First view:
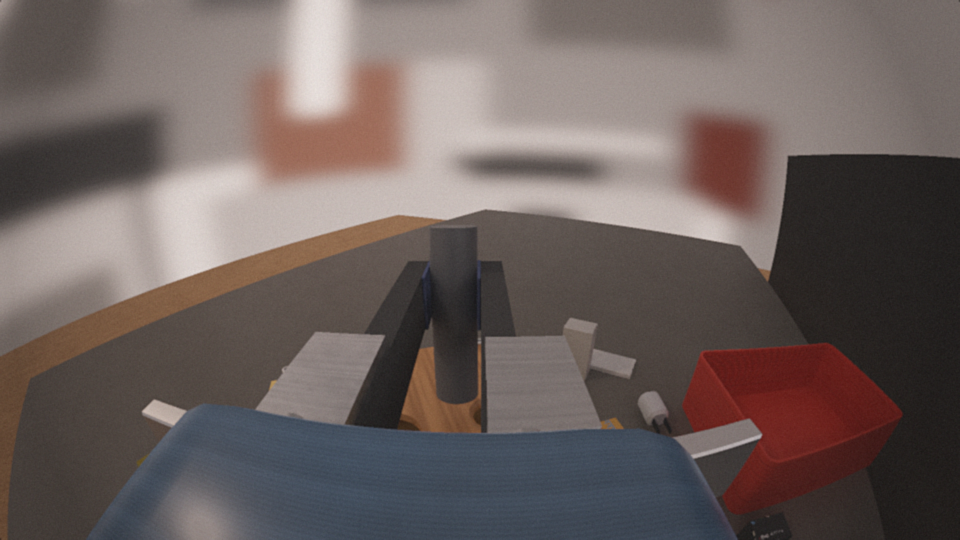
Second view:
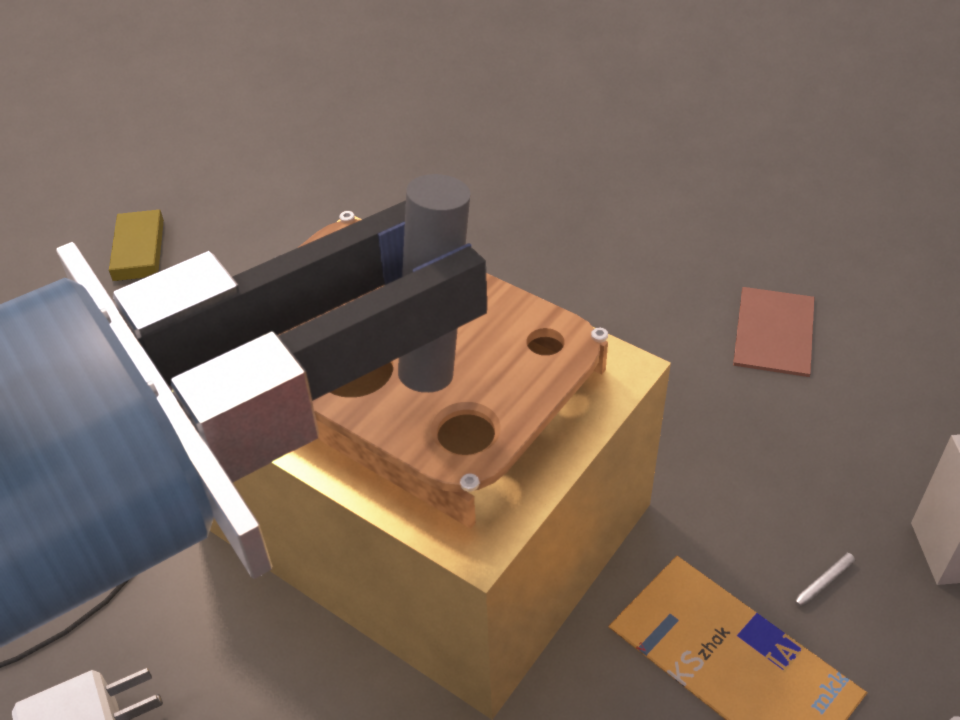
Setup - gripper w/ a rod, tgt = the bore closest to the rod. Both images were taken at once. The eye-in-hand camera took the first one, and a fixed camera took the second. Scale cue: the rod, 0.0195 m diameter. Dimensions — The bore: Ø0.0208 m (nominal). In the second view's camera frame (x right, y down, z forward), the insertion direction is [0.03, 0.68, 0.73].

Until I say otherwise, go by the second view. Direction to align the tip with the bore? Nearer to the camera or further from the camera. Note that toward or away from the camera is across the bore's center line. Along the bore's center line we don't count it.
nearer
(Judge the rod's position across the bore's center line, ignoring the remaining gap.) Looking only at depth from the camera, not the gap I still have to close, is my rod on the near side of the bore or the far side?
It's on the far side.
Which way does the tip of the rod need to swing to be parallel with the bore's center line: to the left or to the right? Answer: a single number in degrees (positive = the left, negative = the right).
-7
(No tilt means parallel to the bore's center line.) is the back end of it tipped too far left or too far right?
right
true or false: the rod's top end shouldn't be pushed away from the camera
true
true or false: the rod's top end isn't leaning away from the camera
false
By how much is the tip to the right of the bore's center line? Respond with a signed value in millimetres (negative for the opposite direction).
-12.5
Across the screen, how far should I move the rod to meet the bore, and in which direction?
12.5 mm to the right
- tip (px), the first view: (457, 392)
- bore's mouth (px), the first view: (493, 411)
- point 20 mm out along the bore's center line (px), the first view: (494, 380)
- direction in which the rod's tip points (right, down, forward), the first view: [0.00, 0.98, 0.20]
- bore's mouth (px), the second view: (465, 428)
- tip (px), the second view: (425, 373)
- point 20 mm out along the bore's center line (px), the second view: (463, 390)
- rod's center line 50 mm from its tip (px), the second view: (433, 258)
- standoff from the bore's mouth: 16.4 mm
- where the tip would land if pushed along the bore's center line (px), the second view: (428, 403)
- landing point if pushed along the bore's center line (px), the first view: (458, 417)
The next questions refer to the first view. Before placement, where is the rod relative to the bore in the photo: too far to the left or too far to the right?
It's too far to the left.
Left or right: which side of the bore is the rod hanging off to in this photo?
left
